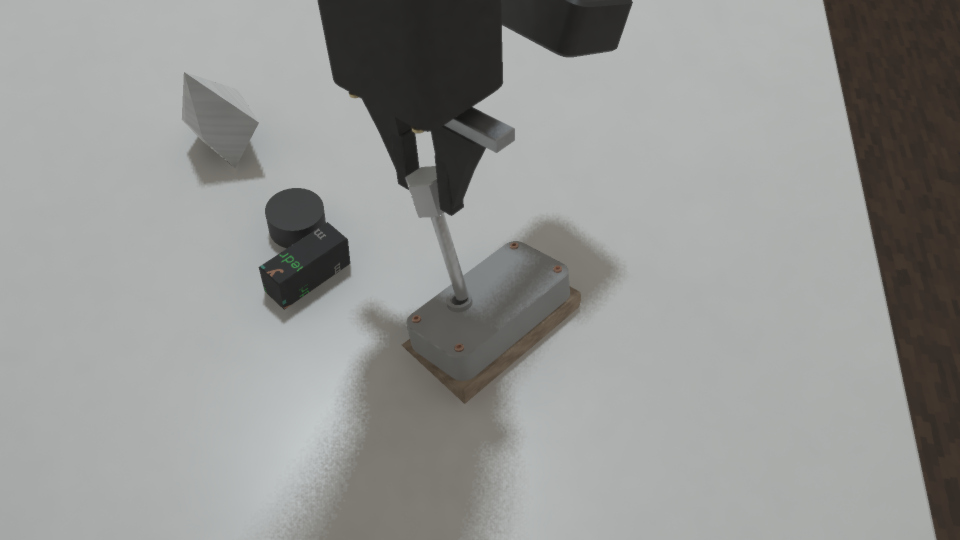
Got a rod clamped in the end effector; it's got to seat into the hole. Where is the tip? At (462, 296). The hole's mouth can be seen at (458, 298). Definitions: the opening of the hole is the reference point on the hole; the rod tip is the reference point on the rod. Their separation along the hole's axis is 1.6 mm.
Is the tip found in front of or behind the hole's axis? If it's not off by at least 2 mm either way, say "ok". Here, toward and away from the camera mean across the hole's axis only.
ok

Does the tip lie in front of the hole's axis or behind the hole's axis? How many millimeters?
in front, 0.4 mm

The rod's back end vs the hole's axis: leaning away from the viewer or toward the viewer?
away

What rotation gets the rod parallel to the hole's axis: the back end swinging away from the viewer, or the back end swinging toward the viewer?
toward

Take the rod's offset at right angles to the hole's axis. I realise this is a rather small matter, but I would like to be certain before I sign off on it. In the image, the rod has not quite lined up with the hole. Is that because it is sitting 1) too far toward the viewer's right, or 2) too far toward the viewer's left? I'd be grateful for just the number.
1

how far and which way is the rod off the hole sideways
1.8 mm right

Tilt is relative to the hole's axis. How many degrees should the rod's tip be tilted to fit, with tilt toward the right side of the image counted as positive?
-5.4°

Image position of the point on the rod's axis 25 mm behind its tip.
(448, 251)

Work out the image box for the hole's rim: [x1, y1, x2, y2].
[451, 293, 466, 304]

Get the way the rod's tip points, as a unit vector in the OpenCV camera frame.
[0.23, 0.79, 0.56]

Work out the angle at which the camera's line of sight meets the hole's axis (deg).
47.5°

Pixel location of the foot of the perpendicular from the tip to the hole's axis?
(458, 296)

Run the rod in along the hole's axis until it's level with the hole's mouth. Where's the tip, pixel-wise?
(462, 298)
